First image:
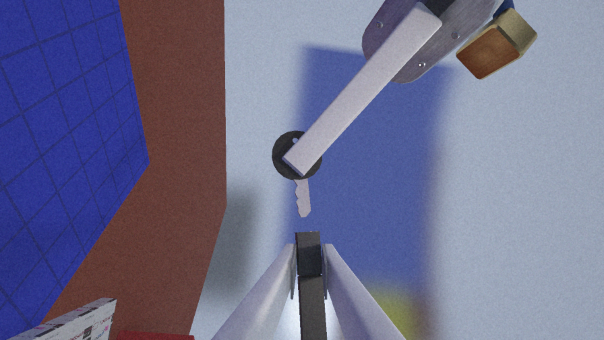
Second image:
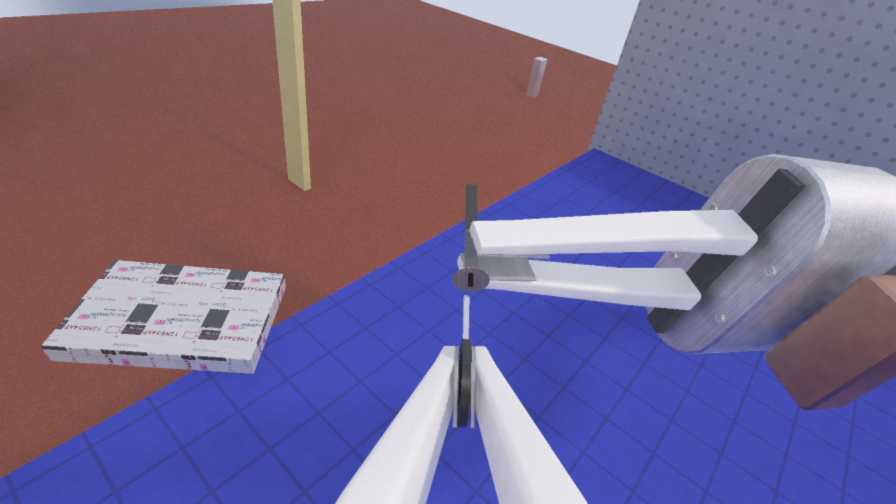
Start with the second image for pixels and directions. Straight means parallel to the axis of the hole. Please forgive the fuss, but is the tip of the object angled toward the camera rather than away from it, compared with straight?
Yes
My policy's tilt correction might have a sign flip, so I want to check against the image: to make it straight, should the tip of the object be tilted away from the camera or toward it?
The tip should be tilted away from the camera.
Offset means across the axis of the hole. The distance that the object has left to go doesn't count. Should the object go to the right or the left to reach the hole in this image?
The right
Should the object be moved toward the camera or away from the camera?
toward the camera
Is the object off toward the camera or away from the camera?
away from the camera
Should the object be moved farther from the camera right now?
No
